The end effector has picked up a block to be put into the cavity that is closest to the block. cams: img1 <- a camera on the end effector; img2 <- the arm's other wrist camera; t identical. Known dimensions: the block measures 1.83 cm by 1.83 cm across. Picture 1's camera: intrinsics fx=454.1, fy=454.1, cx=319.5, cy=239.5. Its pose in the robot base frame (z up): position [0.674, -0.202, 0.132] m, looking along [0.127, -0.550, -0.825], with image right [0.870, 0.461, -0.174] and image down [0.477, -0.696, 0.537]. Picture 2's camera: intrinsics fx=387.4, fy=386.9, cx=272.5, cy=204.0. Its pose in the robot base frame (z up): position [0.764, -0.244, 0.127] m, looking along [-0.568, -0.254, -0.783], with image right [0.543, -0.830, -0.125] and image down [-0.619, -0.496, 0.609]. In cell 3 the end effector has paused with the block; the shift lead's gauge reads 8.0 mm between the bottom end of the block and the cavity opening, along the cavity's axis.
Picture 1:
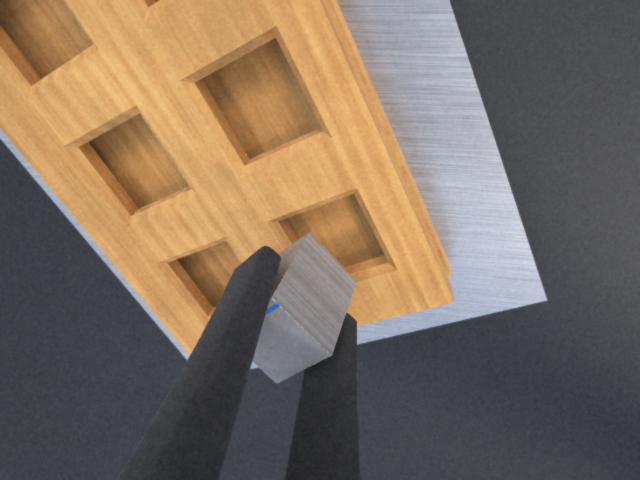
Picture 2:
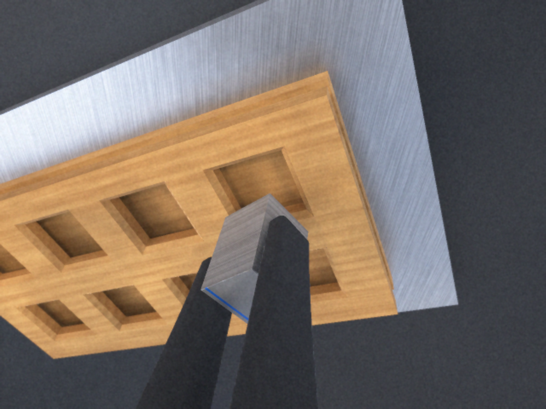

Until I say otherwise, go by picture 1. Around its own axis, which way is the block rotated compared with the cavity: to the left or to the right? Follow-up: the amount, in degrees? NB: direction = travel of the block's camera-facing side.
Left, 17 degrees
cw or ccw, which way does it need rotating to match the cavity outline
cw
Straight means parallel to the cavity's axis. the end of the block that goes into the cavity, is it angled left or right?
right
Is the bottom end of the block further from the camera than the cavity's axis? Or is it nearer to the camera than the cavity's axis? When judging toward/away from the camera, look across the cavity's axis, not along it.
Further
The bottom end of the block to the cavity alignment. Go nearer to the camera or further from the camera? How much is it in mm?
Nearer, 4.8 mm
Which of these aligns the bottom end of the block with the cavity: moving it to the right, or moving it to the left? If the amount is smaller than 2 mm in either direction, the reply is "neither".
Right
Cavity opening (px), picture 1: [332, 246]
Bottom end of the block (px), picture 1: [309, 272]
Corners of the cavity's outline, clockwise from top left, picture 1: [276, 225], [352, 197], [388, 266], [314, 288]
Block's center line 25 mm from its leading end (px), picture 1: [277, 337]
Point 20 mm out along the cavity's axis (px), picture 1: [319, 292]
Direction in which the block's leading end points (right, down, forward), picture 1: [0.26, -0.51, 0.82]
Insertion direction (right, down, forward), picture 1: [0.17, -0.54, 0.83]
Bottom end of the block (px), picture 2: [266, 223]
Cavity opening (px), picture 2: [259, 193]
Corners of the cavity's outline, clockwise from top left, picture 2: [211, 173], [280, 153], [306, 213], [242, 228]
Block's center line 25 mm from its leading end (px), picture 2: [251, 292]
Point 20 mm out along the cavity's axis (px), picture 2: [248, 236]
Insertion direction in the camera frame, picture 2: [0.12, -0.61, 0.78]
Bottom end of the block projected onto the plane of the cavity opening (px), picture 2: [270, 207]
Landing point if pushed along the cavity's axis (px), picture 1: [315, 255]
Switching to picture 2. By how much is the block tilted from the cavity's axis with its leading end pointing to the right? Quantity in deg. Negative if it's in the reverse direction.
0
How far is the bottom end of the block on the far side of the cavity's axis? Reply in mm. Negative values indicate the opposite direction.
4.5
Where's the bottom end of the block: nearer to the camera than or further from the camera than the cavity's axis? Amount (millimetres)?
Further, 4.5 mm
